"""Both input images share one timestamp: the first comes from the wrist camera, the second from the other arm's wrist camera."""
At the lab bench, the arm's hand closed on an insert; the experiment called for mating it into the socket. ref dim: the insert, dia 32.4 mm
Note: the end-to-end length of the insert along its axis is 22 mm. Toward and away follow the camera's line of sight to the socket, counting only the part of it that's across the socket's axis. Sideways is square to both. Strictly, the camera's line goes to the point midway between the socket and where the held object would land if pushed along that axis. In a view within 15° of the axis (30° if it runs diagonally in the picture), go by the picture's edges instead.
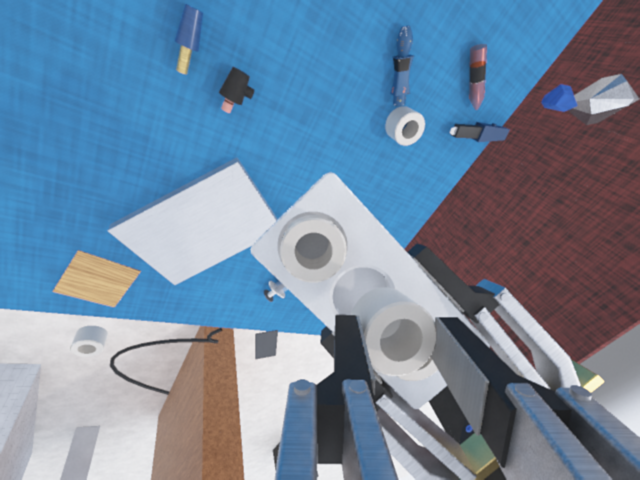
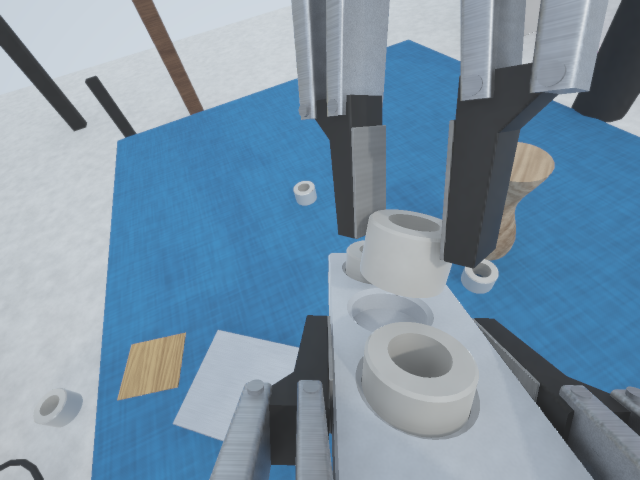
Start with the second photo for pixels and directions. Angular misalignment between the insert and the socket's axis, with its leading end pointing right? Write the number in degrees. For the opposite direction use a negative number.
-6
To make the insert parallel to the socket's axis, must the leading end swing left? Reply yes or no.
No
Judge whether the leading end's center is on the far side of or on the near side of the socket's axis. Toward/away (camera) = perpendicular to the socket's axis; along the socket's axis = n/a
Near side
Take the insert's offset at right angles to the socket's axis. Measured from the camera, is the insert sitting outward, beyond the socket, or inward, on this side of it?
Inward
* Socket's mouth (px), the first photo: (362, 297)
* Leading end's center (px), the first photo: (382, 320)
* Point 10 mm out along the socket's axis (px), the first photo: (366, 304)
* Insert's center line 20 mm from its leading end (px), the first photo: (399, 338)
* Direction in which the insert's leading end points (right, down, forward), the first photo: [-0.15, -0.12, 0.98]
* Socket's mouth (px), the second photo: (389, 309)
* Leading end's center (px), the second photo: (401, 274)
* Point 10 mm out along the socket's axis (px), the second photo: (391, 289)
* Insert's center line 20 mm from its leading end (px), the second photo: (412, 226)
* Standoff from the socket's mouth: 20 mm
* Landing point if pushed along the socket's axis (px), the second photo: (395, 318)
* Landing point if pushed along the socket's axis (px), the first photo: (372, 303)
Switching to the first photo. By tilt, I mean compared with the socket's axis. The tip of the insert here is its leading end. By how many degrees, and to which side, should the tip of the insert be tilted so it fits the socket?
6° to the right
